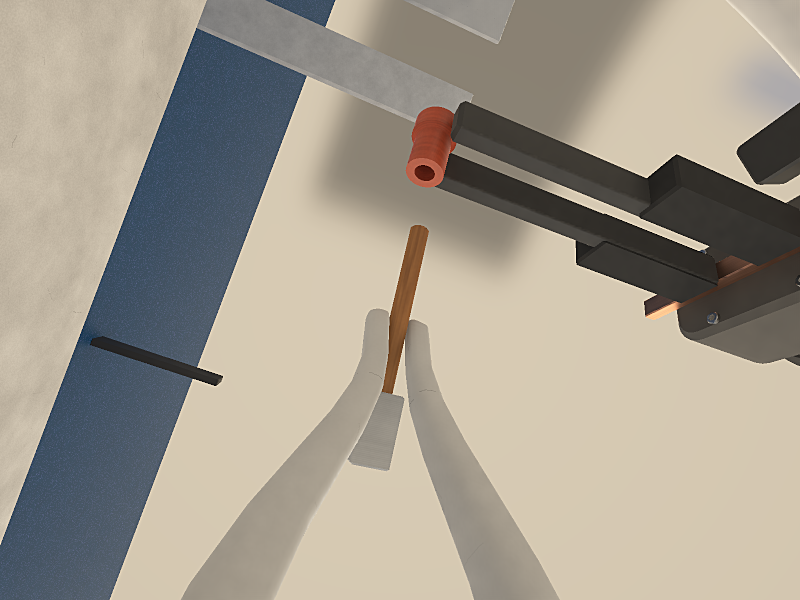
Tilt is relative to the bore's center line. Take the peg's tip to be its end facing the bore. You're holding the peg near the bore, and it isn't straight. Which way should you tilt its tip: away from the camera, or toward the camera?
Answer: away
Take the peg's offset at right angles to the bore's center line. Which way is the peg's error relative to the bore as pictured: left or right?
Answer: Right
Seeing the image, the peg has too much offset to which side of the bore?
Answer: The right
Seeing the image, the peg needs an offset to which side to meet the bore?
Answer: The left
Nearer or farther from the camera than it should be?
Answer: nearer
